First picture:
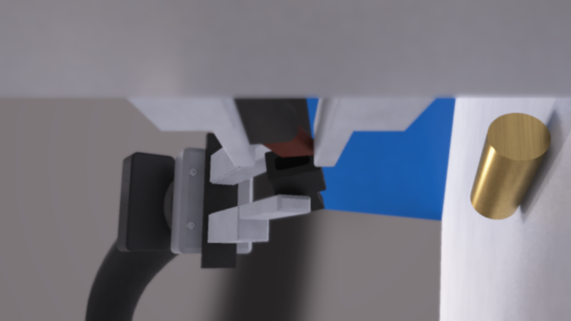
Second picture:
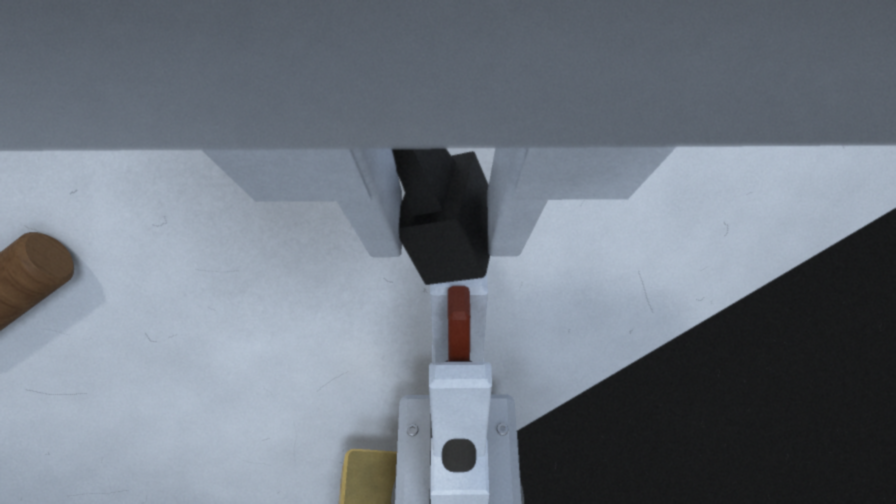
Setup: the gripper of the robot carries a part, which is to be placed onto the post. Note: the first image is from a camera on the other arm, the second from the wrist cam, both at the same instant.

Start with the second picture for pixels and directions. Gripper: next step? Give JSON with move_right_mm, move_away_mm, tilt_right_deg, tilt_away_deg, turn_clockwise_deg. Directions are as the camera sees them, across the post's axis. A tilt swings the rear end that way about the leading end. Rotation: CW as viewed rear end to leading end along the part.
{"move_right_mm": -1.0, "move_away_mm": 9.7, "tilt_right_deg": 21, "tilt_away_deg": 6, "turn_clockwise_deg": -13}

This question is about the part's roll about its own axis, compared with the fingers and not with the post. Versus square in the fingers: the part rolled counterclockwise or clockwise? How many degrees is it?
Clockwise, 11.7°
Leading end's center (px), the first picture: (292, 160)
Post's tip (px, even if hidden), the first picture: (298, 148)
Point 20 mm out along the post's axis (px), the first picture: (312, 159)
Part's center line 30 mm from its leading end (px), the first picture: (304, 194)
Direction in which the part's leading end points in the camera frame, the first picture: [-0.20, -0.53, -0.83]
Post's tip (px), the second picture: (458, 298)
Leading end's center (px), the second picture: (463, 246)
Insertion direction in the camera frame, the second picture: [0.00, 0.81, 0.58]
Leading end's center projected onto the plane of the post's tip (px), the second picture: (462, 323)
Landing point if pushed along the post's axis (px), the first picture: (273, 148)
